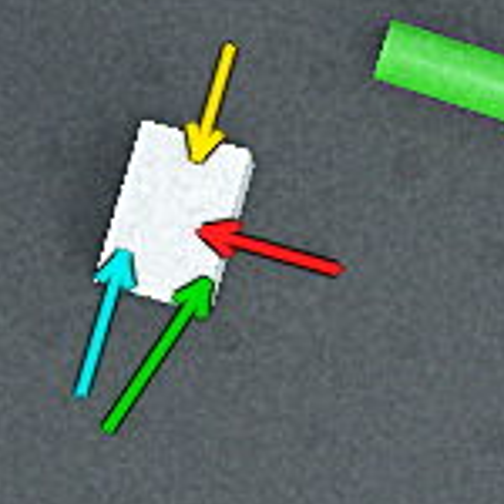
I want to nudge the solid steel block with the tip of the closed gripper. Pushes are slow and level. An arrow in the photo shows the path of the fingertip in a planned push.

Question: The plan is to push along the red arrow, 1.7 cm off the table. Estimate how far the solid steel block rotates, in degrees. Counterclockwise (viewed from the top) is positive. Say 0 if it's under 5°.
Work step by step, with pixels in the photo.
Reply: The push goes from [335, 269] to [205, 231].
In the photo, it goes mostly left.
The center of mass is at [177, 220].
The push's line passes through the center of mass.
Pushing left, through the center of mass, slides it with almost no turn.
Answer: 0
